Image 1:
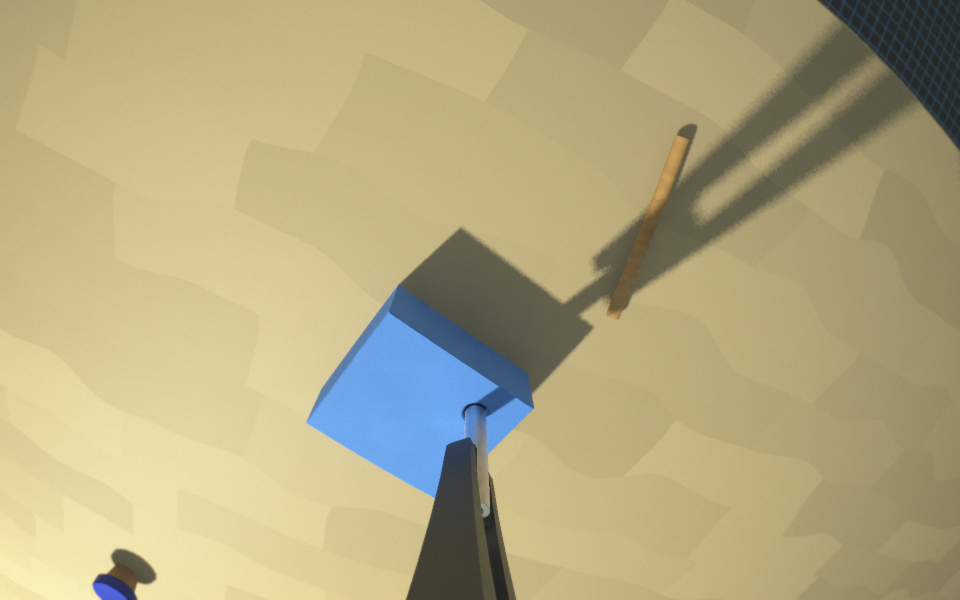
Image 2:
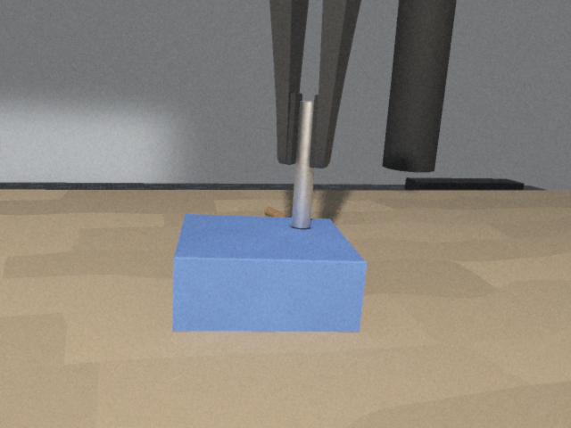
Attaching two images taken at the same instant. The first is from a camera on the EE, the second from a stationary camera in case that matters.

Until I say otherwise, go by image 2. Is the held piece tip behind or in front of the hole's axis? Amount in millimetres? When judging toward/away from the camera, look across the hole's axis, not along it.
0.0 mm

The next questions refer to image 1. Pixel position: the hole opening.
(475, 413)

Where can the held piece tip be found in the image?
(475, 414)

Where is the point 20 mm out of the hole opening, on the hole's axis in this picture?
(475, 448)

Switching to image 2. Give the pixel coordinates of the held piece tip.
(300, 225)

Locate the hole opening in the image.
(300, 226)

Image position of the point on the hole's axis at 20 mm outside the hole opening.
(304, 177)

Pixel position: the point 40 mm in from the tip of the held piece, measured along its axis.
(308, 126)

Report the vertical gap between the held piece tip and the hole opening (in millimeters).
0.2 mm

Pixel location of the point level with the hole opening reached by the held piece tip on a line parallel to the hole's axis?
(300, 226)

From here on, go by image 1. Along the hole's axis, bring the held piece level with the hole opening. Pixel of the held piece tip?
(475, 413)
